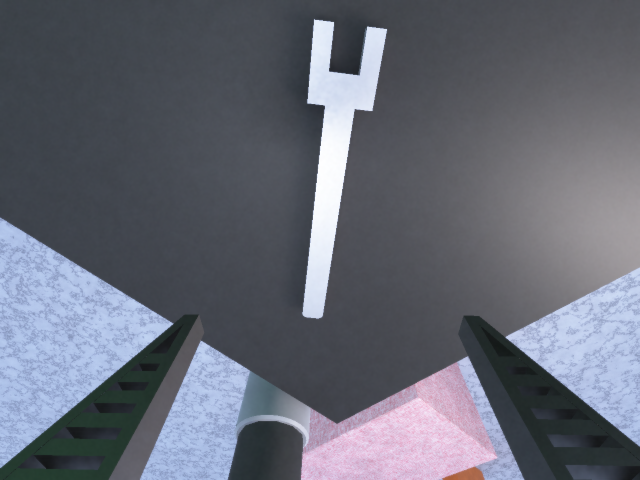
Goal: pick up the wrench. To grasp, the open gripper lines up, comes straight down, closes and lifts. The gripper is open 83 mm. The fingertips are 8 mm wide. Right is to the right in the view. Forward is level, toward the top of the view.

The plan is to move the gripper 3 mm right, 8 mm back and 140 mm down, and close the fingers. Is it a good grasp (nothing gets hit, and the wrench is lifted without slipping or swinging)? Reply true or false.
true
